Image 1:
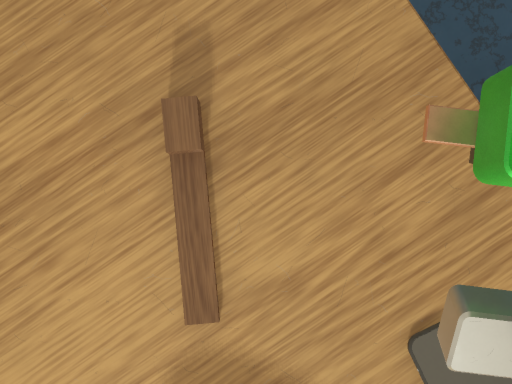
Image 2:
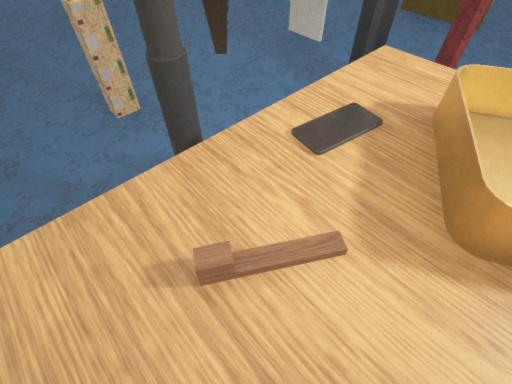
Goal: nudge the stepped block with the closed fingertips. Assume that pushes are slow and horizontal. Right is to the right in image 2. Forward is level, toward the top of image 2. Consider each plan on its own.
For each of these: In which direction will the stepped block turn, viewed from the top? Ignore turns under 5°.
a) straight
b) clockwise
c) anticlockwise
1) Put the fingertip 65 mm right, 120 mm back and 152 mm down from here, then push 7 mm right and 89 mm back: b
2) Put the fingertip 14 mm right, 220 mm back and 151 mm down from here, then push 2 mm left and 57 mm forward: b
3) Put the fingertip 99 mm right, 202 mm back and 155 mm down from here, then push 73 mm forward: c
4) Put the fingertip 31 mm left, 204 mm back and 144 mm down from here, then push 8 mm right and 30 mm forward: b
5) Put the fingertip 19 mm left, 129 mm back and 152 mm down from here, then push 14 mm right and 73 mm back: c
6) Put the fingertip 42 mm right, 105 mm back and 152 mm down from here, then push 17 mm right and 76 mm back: b
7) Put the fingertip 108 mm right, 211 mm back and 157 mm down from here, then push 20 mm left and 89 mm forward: c
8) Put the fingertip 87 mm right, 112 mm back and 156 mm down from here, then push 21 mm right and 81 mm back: b
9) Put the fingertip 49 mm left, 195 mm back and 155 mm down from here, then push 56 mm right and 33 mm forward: b
